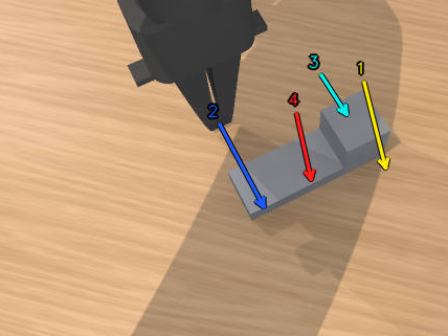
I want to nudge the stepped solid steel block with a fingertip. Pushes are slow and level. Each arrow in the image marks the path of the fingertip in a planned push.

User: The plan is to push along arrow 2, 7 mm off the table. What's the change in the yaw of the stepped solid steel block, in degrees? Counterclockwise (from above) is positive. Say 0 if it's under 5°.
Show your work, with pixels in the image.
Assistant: The push goes from (219, 124) to (263, 207).
In the image, it goes mostly down.
The center of mass is at (323, 151). Projected to the push's height, it's at (322, 156).
The push's line passes left of the center of mass.
Pushing down, left of the center of mass, turns it counterclockwise.
Answer: 28
